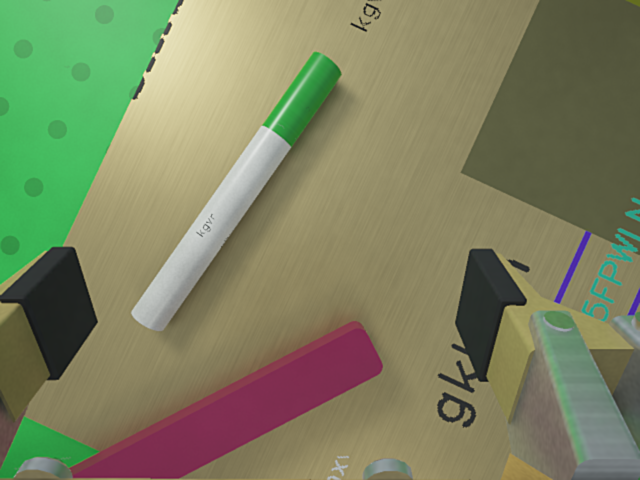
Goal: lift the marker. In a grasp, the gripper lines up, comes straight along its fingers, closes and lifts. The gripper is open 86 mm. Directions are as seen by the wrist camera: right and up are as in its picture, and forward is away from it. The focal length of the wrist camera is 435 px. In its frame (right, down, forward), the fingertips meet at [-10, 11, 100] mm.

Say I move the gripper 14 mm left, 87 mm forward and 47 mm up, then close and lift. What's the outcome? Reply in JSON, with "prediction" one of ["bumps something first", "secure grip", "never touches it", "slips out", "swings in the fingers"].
{"prediction": "slips out"}
